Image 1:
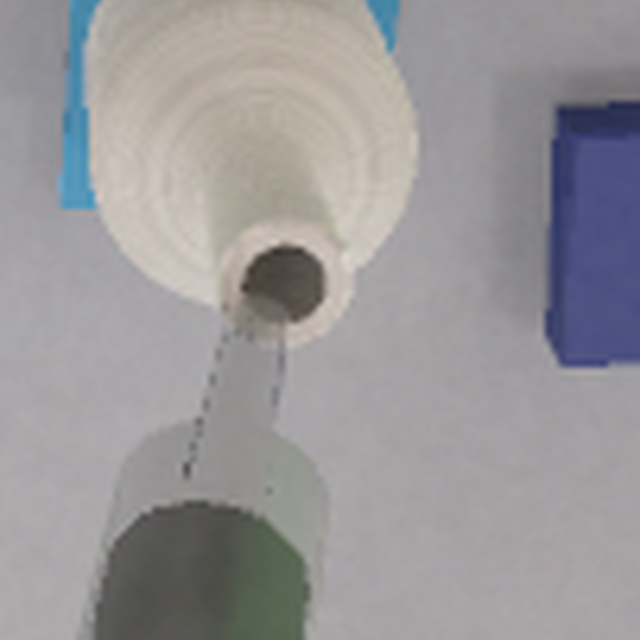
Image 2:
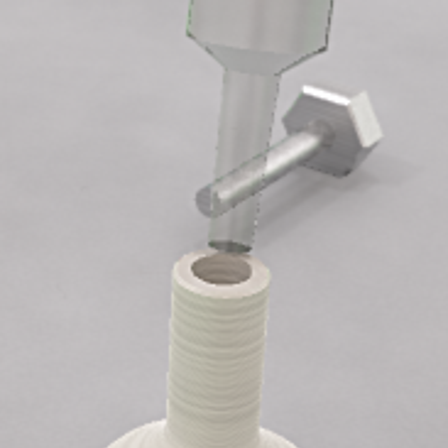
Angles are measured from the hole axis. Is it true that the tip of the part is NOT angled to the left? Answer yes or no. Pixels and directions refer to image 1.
yes

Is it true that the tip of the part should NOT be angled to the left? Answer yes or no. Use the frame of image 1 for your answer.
no

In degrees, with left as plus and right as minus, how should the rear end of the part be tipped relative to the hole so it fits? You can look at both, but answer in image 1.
-12.8°

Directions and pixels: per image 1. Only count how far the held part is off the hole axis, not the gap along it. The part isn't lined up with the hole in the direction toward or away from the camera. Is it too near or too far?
Too far

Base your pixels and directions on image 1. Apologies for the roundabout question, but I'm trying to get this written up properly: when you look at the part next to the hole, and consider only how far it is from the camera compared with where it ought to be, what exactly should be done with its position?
Move it closer to the camera

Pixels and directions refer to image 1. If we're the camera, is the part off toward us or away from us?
away from us

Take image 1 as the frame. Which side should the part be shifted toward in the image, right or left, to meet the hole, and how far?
Right, 2.5 mm

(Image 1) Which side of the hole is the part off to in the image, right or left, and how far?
Left, 2.5 mm

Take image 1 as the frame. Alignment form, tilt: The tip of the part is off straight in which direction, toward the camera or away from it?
The tip is off straight by 9.1° toward the camera.

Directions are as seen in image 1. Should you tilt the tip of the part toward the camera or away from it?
away
